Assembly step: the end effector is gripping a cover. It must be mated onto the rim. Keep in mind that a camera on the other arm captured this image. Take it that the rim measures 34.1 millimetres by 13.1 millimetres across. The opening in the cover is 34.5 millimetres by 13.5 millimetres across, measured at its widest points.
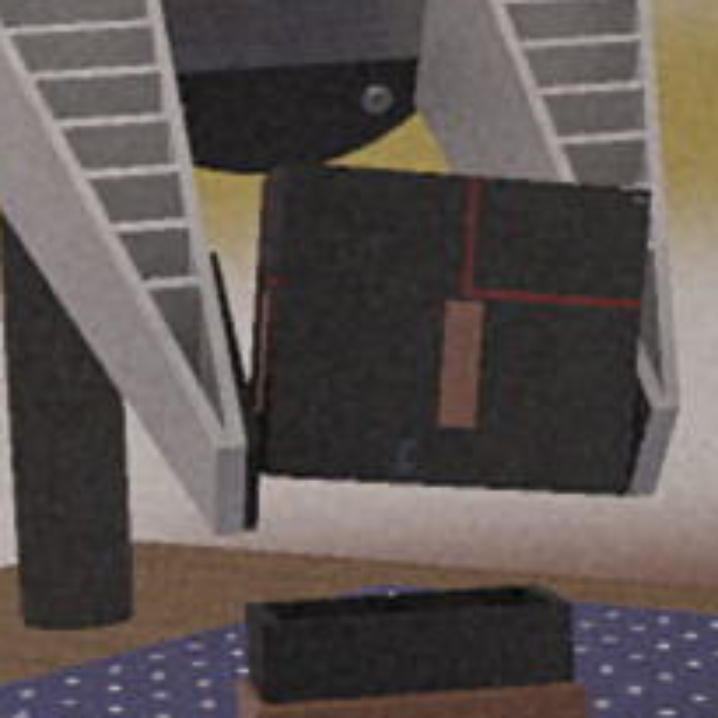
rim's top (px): (404, 602)
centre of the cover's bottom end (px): (428, 481)
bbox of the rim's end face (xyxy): [244, 583, 572, 624]
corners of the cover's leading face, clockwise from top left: (243, 466), (571, 484), (626, 497), (266, 477)
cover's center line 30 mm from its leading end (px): (448, 202)
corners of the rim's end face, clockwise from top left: (244, 602), (535, 583), (572, 602), (261, 624)
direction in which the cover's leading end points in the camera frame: [-0.06, 1.00, 0.08]
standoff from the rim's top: 13.7 mm
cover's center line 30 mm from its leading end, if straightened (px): (419, 201)
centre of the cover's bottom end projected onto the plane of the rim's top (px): (432, 605)

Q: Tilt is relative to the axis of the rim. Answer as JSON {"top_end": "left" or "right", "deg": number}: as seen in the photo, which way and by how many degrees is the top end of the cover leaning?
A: {"top_end": "right", "deg": 5.9}

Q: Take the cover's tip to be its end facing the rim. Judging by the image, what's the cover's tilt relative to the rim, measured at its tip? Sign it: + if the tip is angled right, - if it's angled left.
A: -5.9°

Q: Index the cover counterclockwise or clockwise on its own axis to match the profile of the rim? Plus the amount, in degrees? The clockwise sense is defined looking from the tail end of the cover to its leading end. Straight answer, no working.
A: 0.0 degrees

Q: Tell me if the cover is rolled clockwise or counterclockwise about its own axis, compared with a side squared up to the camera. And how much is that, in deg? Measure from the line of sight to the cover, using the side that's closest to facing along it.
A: counterclockwise, 14.4 degrees

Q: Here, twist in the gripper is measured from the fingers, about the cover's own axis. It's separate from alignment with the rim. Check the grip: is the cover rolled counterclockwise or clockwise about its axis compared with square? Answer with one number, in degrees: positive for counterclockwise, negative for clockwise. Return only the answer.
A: 0.1

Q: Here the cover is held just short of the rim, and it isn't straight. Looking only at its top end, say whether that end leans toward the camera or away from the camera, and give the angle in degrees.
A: Away from the camera, 2.9°

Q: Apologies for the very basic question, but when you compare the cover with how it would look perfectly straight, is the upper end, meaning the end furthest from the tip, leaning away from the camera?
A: Yes
